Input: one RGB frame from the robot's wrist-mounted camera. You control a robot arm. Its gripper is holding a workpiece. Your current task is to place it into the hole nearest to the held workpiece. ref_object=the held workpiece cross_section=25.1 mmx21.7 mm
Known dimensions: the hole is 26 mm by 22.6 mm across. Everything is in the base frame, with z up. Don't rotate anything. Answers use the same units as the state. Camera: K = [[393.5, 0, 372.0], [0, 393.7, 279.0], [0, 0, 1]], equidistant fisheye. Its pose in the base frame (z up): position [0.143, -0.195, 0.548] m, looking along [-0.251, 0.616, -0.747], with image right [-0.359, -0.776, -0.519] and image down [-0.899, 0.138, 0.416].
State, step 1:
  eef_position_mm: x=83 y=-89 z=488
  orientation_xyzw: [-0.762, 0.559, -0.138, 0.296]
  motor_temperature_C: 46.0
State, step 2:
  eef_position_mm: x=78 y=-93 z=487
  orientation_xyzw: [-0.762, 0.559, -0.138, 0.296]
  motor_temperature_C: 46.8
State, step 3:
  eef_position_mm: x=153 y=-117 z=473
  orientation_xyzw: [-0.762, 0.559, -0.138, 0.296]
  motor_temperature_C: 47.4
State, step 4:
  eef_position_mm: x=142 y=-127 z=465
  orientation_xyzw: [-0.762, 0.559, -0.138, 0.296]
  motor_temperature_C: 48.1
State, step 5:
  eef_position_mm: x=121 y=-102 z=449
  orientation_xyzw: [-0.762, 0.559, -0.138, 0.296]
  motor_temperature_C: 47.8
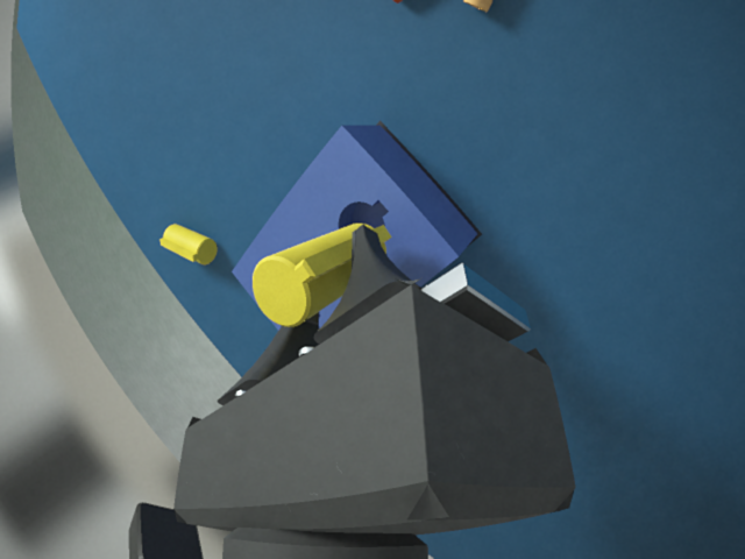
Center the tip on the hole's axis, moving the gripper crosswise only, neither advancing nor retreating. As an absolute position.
x=129 y=-98 z=449

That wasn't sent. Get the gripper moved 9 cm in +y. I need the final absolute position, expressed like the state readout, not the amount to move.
x=121 y=-12 z=449

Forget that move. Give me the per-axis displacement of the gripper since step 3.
x=-32 y=15 z=-24

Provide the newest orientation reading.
[-0.762, 0.559, -0.138, 0.296]
